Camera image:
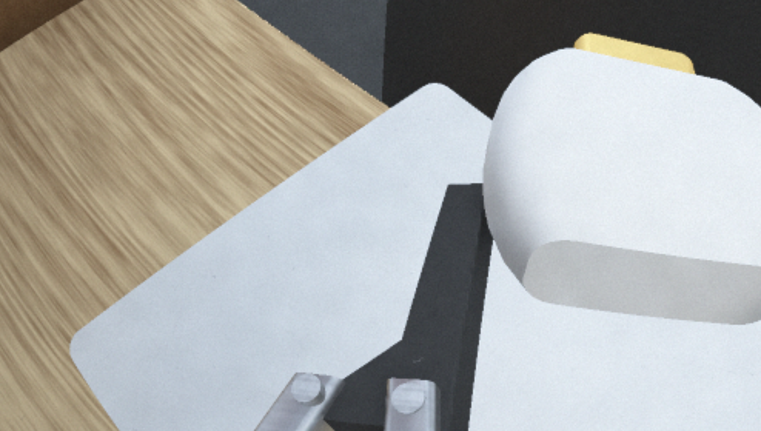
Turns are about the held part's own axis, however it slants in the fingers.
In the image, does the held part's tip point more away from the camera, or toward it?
away
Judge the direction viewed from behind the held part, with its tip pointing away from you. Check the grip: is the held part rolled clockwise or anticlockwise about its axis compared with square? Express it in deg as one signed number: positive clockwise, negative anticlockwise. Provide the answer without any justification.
19
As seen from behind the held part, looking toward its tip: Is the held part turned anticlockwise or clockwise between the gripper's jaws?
clockwise
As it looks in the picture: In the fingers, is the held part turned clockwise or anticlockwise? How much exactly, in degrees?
19° clockwise
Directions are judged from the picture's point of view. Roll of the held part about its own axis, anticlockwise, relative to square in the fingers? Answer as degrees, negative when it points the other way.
-19
